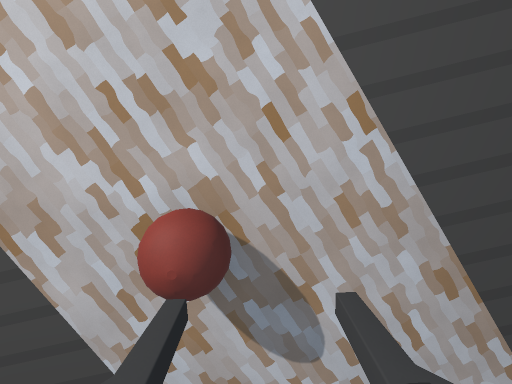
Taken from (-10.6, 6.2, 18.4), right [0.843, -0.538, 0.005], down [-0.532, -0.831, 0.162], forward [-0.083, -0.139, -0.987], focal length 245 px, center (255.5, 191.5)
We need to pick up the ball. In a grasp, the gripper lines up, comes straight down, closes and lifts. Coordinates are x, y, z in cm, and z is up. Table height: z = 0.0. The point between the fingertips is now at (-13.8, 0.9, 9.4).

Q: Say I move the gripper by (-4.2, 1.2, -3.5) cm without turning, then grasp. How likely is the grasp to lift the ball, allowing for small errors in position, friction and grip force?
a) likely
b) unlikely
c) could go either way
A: b

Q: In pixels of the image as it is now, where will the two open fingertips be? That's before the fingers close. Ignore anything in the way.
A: (129, 290) and (238, 285)

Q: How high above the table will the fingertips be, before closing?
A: 5.9 cm

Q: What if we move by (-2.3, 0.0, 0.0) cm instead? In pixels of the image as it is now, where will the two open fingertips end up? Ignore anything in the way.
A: (142, 336) and (287, 331)
